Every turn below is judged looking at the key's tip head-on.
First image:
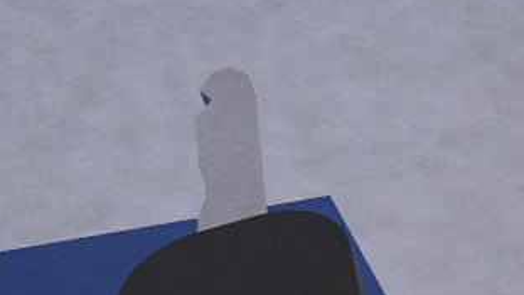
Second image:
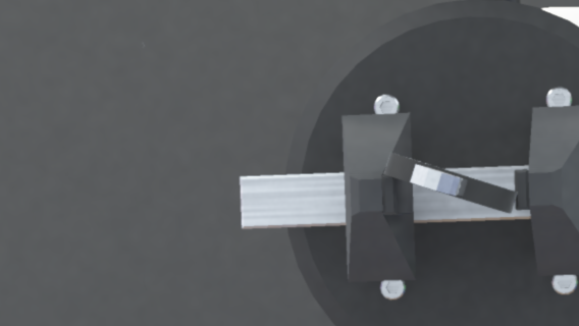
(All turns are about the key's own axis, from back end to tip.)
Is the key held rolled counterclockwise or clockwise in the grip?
Clockwise
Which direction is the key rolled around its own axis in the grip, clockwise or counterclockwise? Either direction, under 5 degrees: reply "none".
Clockwise
